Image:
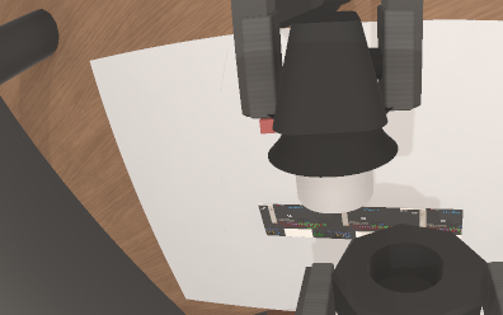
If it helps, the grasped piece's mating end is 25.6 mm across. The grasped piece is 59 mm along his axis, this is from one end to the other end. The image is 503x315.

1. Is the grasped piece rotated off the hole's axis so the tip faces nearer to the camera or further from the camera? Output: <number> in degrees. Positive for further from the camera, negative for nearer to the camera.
-3
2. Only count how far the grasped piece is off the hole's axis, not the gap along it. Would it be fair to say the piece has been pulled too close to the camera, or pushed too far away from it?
pushed
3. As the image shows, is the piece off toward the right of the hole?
No
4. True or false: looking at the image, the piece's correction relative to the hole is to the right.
True
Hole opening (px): (406, 266)
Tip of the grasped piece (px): (335, 195)
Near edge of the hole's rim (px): (409, 292)
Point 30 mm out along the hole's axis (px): (409, 196)
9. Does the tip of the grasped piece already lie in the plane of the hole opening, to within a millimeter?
No
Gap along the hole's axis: 29.2 mm
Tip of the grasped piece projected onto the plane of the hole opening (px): (340, 261)
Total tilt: 3°
